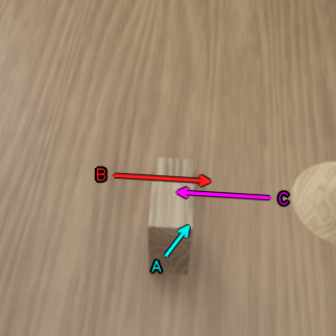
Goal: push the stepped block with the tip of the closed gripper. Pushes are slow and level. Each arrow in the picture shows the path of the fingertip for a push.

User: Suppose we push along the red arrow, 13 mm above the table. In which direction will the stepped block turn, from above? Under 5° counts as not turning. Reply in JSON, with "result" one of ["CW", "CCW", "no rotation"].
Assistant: {"result": "CW"}
